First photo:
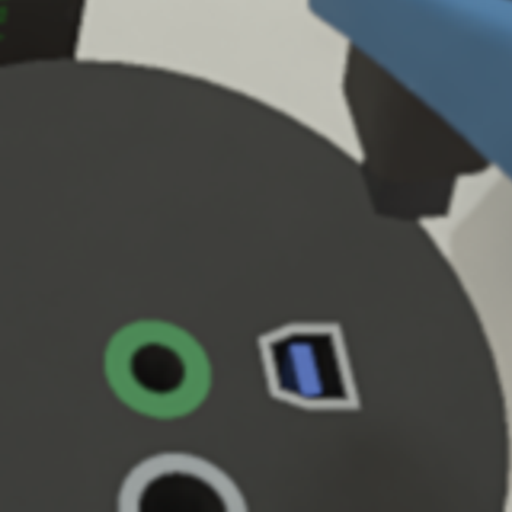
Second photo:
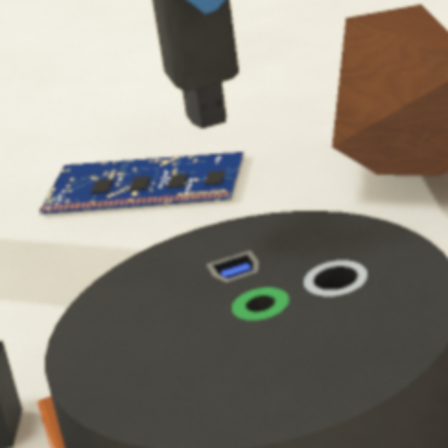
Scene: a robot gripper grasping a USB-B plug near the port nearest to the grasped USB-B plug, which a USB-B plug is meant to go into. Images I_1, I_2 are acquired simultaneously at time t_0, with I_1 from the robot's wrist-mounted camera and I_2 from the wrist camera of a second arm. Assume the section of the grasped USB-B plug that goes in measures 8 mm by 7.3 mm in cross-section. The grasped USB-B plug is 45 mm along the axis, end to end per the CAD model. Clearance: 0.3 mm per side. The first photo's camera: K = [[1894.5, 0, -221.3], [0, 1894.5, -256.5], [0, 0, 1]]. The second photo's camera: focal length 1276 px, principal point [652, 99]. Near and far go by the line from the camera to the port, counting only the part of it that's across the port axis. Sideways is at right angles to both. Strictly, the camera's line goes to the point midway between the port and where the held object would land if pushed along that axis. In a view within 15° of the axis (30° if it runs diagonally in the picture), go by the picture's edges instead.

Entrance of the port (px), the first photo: [306, 366]
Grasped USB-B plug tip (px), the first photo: [401, 189]
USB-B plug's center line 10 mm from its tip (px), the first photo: [413, 134]
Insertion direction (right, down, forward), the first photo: [0.00, 0.73, 0.69]
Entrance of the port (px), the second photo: [235, 267]
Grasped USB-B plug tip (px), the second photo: [208, 119]
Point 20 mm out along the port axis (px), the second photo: [222, 194]
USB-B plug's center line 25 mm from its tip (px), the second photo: [194, 21]
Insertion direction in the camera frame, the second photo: [0.01, 0.90, 0.44]
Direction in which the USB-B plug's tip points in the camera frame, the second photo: [-0.05, 0.85, 0.52]
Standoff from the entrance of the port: 38.2 mm
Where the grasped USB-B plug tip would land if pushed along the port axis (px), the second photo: [234, 261]
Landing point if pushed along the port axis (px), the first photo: [328, 370]
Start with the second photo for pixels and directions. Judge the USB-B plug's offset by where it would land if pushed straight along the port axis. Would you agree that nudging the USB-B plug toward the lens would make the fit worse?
No
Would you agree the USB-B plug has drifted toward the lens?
No
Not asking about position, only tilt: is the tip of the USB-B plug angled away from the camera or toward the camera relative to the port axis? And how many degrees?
Away, 6 degrees
